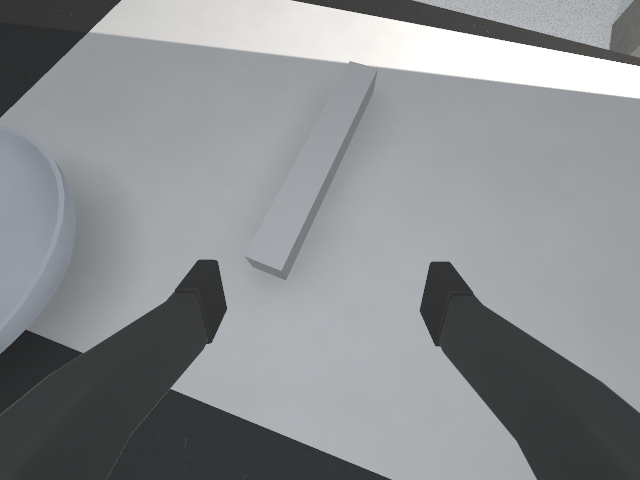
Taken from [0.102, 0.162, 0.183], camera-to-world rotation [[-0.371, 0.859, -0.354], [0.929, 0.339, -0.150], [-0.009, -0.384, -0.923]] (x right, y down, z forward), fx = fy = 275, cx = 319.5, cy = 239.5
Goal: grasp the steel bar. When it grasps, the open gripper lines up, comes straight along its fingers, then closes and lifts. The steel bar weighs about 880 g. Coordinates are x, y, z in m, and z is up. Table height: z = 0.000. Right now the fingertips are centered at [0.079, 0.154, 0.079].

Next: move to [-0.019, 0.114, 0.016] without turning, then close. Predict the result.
It swings in the fingers, since they grip too far from its center of mass.

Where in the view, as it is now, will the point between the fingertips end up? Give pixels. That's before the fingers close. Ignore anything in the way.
[321, 165]
